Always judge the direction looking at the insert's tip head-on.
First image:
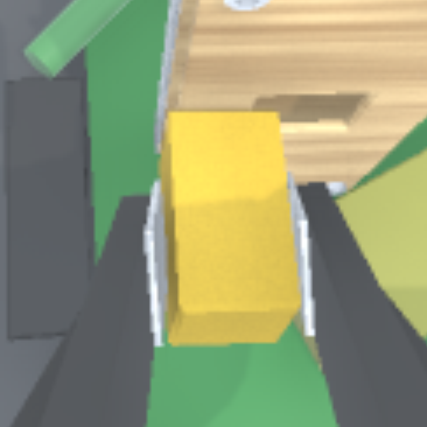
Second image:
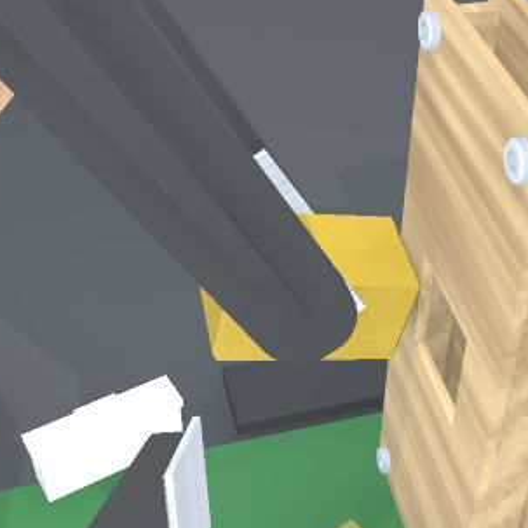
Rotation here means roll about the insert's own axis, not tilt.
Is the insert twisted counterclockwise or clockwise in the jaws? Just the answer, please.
counterclockwise
